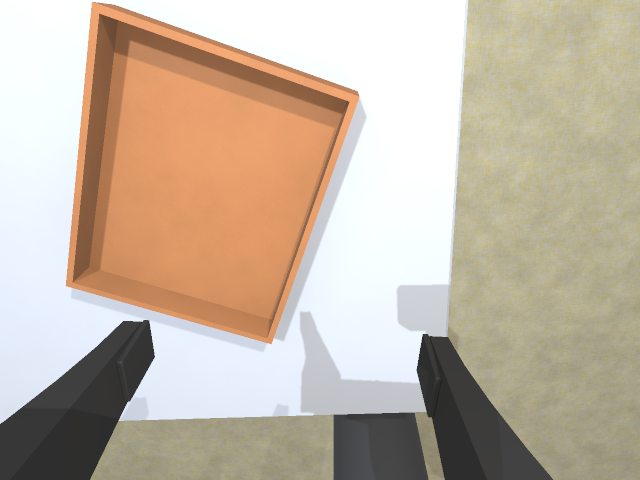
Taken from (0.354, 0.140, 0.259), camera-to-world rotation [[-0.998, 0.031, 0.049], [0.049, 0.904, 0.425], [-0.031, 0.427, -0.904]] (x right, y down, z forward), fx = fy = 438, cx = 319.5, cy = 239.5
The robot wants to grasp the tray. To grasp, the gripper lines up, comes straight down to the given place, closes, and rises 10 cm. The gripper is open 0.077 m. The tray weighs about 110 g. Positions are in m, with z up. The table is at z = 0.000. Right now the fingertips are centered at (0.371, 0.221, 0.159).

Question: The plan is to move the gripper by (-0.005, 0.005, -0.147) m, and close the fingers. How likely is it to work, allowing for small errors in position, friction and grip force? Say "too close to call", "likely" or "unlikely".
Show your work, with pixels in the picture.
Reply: Open fingertips: (256, 190) and (385, 196)
Their height above the table: 0.012 m
Way in: clear.
The fingers overlap it by 0.012 m from their tips.
Width at the pads: 0.007 m
Once gripped, the pads press on it head-on.
Weight: about 110 g
Center of mass: (204, 191), 0.071 m horizontally from the middle of where it's gripped
The pads can hold that.
Answer: likely

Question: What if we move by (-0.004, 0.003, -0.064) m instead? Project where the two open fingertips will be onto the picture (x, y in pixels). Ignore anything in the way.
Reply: (221, 248) and (403, 257)

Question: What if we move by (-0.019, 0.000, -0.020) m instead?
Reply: (233, 298) and (467, 309)
